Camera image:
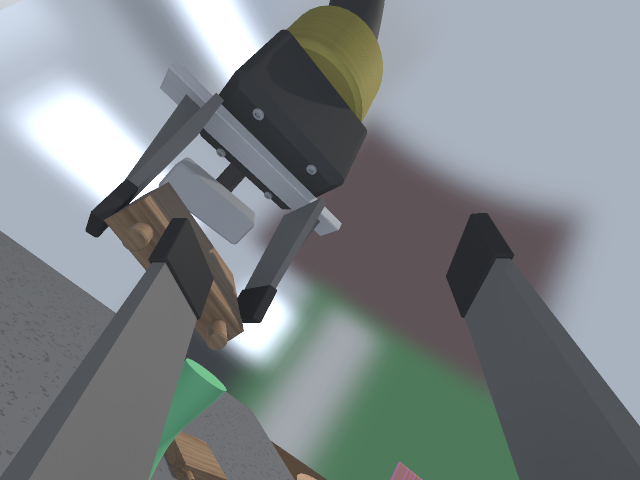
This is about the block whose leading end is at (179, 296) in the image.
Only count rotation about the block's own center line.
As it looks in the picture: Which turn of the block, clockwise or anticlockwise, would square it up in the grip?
Anticlockwise
